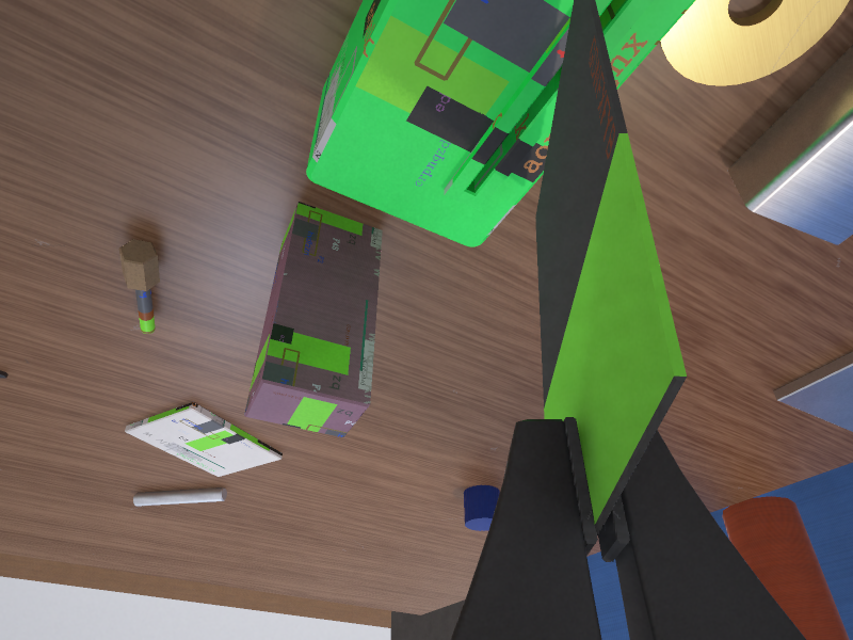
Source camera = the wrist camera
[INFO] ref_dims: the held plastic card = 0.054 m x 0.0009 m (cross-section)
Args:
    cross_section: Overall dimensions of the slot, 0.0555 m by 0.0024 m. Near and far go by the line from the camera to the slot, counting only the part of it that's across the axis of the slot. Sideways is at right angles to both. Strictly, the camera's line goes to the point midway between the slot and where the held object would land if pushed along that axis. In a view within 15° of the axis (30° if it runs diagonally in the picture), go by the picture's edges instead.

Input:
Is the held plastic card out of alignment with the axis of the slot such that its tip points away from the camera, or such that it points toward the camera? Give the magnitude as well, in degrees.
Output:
5° away
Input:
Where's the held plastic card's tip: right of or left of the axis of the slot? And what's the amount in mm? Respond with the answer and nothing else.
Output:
1.9 mm right
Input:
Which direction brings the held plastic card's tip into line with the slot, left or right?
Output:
Left
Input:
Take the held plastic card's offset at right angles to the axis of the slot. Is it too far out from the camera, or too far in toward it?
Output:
Too far out from the camera, 0.8 mm.
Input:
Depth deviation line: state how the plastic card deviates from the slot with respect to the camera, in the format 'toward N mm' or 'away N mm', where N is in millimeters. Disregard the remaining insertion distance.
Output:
away 0.8 mm
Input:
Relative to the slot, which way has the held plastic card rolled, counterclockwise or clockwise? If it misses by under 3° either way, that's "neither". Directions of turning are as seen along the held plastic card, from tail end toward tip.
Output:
Counterclockwise
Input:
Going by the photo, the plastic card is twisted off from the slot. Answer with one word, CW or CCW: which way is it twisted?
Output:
CCW
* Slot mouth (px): (543, 99)
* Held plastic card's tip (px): (556, 110)
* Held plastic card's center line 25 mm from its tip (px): (563, 184)
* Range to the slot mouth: 13.2 cm
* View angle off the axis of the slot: 33°
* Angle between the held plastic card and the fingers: 6°
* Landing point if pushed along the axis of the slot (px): (553, 99)
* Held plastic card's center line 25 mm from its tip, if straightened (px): (575, 191)
